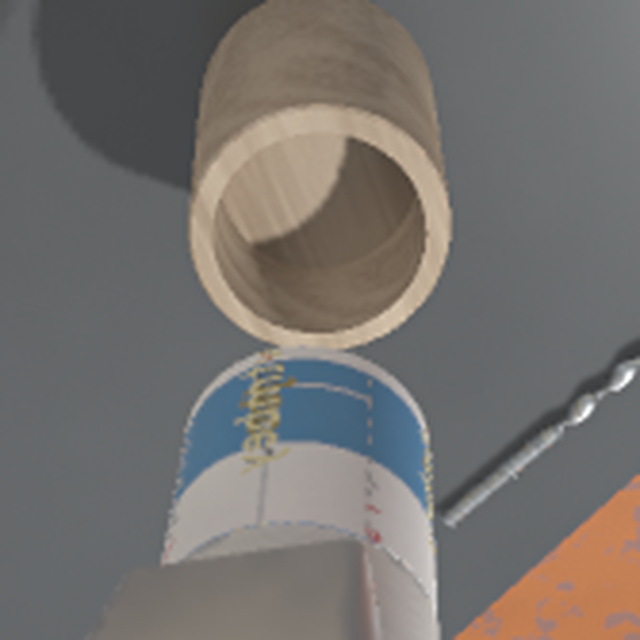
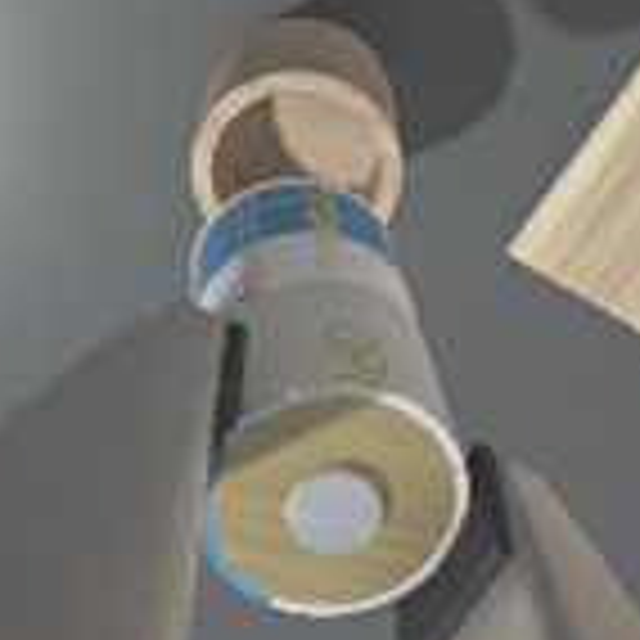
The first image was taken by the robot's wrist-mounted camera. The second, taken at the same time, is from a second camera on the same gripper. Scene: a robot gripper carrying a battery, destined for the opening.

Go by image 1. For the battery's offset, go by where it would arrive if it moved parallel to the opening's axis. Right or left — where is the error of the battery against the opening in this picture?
Left
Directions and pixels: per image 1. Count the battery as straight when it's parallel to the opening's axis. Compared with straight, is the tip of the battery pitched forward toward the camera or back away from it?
The tip is pitched back away from the camera.
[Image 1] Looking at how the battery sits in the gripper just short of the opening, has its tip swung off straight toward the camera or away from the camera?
Its tip has swung 5.0° away from the camera.
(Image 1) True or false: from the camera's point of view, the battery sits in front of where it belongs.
False
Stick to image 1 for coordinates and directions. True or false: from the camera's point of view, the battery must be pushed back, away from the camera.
False
